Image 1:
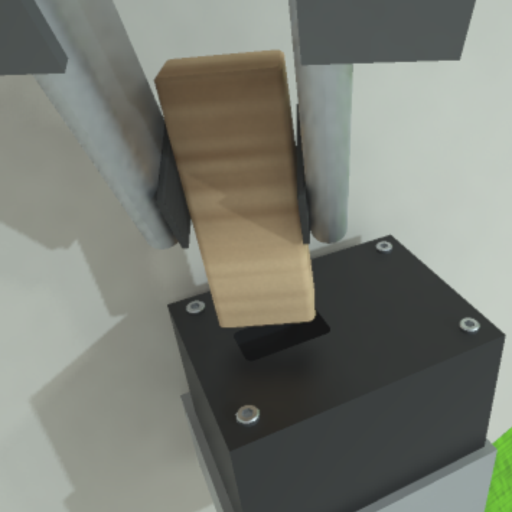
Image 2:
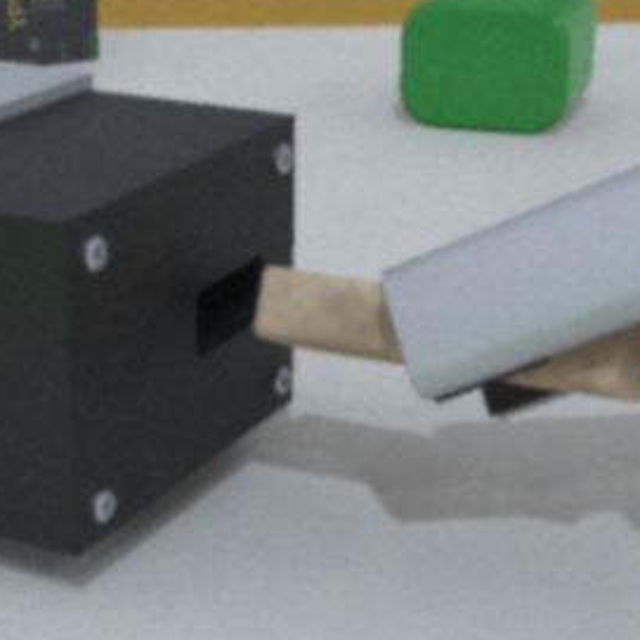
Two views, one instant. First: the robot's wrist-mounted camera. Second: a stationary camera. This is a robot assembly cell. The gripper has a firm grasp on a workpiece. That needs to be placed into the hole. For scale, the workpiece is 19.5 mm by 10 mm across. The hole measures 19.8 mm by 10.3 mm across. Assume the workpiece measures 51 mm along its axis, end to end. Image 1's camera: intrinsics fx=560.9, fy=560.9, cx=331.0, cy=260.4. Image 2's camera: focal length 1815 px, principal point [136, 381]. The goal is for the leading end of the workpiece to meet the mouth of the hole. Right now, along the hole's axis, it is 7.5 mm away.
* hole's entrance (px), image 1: [282, 332]
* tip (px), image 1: [268, 309]
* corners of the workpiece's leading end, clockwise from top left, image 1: [227, 299], [312, 292], [312, 321], [222, 328]
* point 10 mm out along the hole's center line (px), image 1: [278, 296]
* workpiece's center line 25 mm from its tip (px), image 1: [248, 207]
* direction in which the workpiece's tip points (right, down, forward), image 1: [0.08, 0.80, 0.60]
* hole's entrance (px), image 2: [230, 305]
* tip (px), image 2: [283, 308]
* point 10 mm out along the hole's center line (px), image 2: [291, 317]
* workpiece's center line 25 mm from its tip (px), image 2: [447, 333]
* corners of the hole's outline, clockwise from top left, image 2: [195, 292], [263, 253], [262, 318], [196, 360]
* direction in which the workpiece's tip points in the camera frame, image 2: [-0.87, -0.16, 0.46]
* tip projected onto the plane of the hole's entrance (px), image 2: [238, 300]
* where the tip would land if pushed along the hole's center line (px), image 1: [272, 336]
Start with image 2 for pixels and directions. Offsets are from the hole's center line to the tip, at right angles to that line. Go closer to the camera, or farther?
Closer.
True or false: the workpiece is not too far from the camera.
False
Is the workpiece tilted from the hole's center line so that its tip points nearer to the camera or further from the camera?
nearer
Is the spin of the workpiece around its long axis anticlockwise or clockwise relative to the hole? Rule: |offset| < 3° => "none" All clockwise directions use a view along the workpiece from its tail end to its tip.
clockwise
